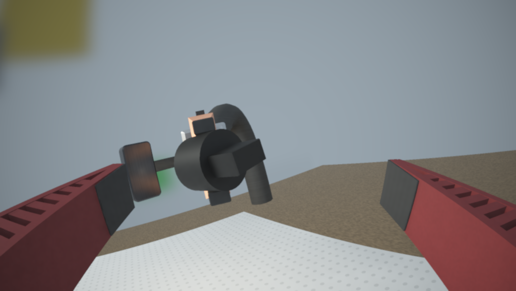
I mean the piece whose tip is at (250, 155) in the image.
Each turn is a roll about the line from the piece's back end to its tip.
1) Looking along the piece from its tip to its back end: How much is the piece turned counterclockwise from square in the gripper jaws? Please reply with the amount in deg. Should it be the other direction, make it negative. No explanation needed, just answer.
9
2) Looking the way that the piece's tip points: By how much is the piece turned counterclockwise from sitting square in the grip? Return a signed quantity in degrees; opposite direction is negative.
-9
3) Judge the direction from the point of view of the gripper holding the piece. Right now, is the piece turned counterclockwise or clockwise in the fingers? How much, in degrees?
9° clockwise
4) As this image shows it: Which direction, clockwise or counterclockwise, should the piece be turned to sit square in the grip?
clockwise
